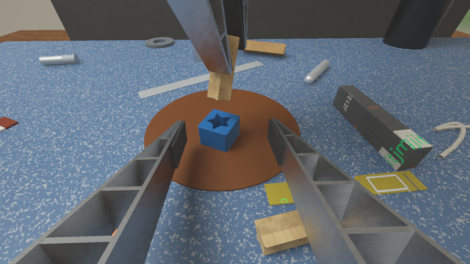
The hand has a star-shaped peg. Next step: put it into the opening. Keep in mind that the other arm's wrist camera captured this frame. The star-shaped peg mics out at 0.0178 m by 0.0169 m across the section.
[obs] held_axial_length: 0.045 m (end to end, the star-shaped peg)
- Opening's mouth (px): (219, 120)
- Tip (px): (219, 98)
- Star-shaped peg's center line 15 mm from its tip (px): (221, 79)
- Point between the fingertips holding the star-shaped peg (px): (228, 58)
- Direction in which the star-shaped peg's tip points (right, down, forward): [-0.15, 0.92, 0.37]
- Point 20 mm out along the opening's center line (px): (218, 100)
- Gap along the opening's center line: 20 mm
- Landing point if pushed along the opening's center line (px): (220, 119)
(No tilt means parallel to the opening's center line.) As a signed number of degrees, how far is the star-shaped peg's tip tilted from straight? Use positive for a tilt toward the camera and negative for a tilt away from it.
+18.2°
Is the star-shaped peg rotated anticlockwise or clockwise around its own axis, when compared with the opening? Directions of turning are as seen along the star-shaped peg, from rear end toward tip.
Anticlockwise
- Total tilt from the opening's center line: 20.8°
